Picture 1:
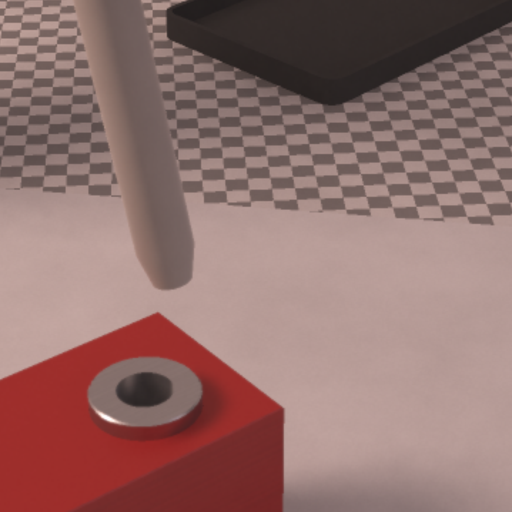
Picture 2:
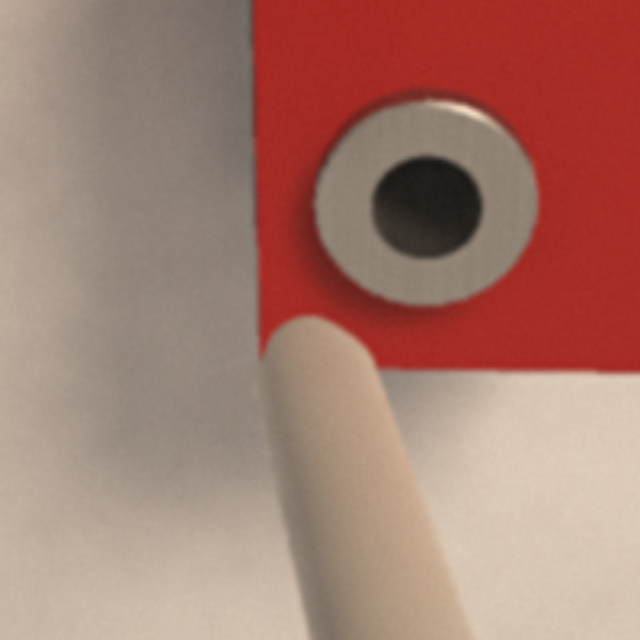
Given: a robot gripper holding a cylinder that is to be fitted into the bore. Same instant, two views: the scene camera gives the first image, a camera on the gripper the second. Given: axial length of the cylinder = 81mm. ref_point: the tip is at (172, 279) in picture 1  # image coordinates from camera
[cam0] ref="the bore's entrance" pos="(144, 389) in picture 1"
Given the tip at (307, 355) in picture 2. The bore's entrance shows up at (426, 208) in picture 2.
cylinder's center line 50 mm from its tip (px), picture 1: (118, 49)
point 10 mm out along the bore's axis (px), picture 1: (142, 353)
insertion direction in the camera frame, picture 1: [0.02, 0.79, 0.62]
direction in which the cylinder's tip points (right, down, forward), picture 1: [0.18, 0.81, 0.56]
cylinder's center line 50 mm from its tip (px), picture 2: (379, 601)
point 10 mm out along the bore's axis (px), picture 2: (429, 245)
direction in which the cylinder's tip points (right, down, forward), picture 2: [-0.18, -0.46, 0.87]
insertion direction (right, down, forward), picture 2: [-0.03, -0.55, 0.84]
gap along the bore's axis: 36 mm
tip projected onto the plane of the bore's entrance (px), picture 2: (315, 206)
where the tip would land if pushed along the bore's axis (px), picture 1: (178, 417)

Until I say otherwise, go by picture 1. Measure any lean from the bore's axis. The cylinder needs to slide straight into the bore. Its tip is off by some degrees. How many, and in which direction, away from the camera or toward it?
4 degrees, toward the camera.

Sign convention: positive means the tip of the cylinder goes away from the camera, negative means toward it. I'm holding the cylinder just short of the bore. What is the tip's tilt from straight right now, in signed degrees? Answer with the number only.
-4

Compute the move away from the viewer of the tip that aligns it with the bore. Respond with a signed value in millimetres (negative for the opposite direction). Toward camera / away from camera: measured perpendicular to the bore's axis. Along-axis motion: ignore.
11

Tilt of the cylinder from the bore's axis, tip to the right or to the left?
right

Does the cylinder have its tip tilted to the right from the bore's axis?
yes

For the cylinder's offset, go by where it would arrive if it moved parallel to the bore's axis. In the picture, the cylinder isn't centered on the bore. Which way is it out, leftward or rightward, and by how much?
Rightward, 7 mm

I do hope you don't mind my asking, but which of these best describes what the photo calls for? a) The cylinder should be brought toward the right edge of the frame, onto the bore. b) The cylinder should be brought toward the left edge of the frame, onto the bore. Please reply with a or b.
b
